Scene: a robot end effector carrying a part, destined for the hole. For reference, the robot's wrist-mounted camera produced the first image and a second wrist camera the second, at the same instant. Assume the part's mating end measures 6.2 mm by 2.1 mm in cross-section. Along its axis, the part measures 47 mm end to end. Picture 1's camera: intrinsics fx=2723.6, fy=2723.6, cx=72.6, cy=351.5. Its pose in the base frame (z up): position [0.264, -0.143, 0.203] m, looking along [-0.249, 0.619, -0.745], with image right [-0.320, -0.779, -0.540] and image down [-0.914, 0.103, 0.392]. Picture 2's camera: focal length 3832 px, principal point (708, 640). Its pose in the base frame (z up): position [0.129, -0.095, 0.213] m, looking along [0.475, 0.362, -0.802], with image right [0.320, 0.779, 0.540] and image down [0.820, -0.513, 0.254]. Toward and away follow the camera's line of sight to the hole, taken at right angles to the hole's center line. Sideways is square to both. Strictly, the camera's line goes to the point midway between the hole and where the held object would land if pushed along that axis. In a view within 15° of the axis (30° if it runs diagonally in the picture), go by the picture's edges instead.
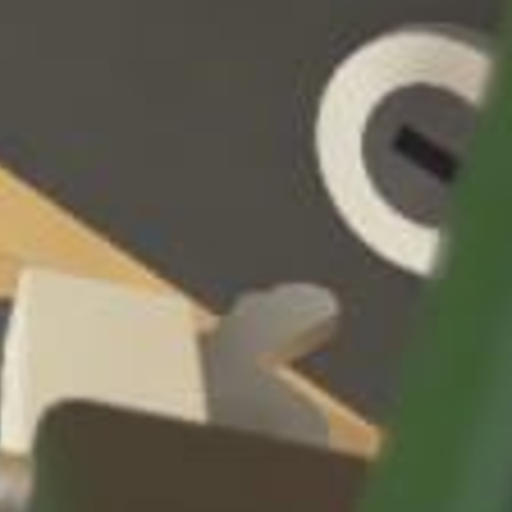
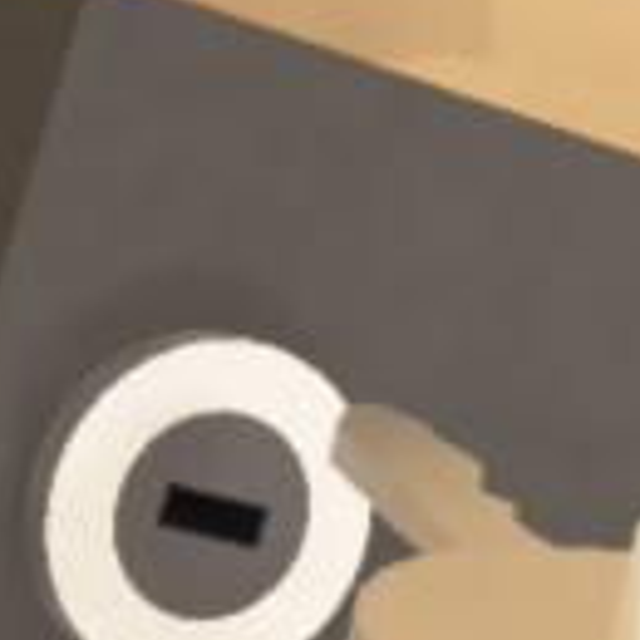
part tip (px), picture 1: (316, 300)
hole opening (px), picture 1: (431, 157)
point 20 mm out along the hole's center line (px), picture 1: (308, 251)
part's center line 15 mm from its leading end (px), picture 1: (230, 346)
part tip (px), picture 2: (361, 421)
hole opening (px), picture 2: (212, 516)
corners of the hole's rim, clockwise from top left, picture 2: (168, 481), (269, 507), (256, 550), (155, 524)
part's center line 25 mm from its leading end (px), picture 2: (575, 625)
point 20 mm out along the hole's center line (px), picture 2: (381, 604)
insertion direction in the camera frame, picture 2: [-0.54, -0.25, 0.80]
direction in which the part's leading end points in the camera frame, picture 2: [-0.48, -0.44, 0.76]
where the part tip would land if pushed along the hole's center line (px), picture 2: (254, 373)
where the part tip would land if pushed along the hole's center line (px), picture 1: (392, 239)
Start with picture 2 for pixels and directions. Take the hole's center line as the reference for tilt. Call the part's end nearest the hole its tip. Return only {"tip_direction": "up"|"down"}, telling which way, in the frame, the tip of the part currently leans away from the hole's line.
{"tip_direction": "up"}
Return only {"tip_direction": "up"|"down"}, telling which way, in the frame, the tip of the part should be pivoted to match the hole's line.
{"tip_direction": "down"}
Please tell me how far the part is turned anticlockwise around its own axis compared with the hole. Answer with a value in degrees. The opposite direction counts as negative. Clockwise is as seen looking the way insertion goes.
13
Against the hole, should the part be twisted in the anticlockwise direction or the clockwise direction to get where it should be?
clockwise
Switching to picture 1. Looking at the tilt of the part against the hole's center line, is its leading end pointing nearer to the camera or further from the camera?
further
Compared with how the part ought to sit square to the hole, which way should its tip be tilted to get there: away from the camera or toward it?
Toward it
